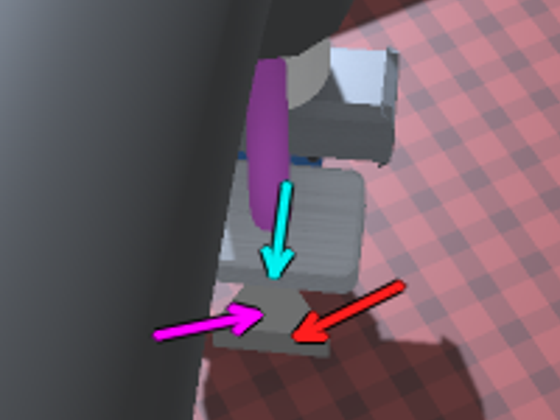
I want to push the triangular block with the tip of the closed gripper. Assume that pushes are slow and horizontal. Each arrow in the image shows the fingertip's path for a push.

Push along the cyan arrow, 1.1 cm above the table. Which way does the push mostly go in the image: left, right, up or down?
down

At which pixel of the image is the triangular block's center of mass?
[271, 314]

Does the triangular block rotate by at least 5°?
No
